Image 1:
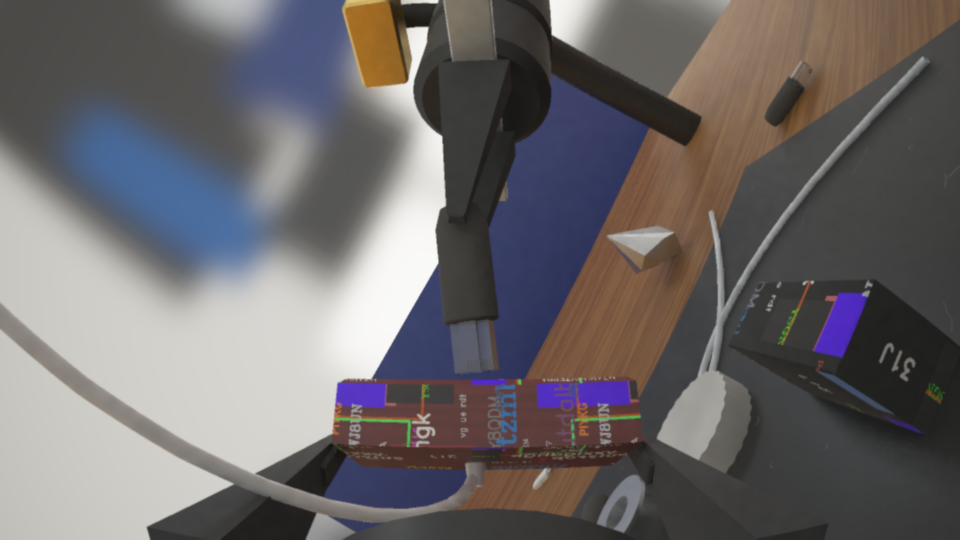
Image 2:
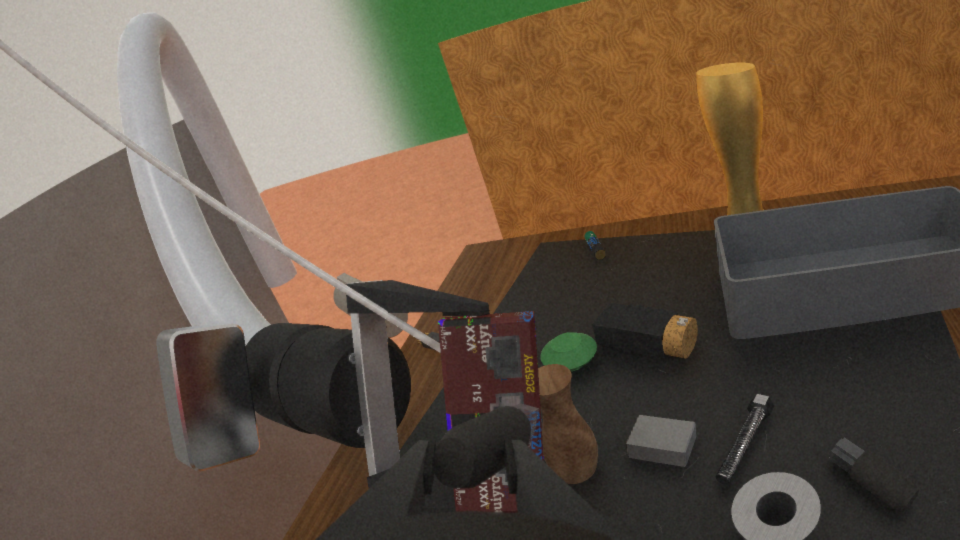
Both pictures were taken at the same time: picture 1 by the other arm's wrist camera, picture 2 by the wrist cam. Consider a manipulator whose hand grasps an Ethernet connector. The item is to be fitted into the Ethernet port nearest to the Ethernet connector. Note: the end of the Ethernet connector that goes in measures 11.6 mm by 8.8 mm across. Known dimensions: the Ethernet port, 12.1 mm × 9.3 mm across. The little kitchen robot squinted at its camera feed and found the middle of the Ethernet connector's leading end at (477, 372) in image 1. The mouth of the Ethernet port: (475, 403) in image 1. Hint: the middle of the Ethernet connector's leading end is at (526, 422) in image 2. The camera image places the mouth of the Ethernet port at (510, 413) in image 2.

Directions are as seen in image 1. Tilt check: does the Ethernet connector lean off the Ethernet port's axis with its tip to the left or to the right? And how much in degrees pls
Right, 6 degrees
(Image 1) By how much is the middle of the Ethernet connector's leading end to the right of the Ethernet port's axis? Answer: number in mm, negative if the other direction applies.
0.4
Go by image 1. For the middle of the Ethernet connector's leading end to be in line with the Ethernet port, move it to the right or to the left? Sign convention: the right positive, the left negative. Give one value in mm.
-0.4
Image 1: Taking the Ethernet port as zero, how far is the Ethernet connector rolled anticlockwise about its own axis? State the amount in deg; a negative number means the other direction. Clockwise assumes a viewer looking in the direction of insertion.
-15
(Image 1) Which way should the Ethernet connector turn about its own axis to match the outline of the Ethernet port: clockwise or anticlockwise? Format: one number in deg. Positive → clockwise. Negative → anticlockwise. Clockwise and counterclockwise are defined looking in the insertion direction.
-15
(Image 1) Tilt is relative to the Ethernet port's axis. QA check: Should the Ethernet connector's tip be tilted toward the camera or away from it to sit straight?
The tip should be tilted 19° toward the camera.
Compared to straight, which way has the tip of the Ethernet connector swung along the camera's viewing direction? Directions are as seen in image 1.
Away from the camera
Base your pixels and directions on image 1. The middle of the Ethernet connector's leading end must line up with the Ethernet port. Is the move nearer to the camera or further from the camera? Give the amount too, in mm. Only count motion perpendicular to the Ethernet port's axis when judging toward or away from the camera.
Nearer, 5.5 mm
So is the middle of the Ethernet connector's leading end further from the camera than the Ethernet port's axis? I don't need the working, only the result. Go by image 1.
Yes
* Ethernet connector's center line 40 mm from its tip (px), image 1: (462, 240)
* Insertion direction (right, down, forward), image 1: [0.00, 0.86, -0.51]
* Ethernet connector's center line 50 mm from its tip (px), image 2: (453, 463)
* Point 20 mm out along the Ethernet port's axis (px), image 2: (507, 431)
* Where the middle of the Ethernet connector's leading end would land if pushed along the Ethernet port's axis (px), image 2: (526, 413)
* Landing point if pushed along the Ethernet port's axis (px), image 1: (477, 409)
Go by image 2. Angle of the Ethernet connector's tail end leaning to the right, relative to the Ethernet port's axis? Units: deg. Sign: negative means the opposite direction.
-19
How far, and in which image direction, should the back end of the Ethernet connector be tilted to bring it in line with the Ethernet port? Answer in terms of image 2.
19° to the right
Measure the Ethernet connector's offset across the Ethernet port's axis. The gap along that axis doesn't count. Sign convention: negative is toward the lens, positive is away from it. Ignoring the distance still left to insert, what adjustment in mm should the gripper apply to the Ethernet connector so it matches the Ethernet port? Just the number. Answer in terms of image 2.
0.6
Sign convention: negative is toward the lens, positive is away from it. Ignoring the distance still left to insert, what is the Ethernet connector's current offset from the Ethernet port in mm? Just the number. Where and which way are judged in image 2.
-0.6
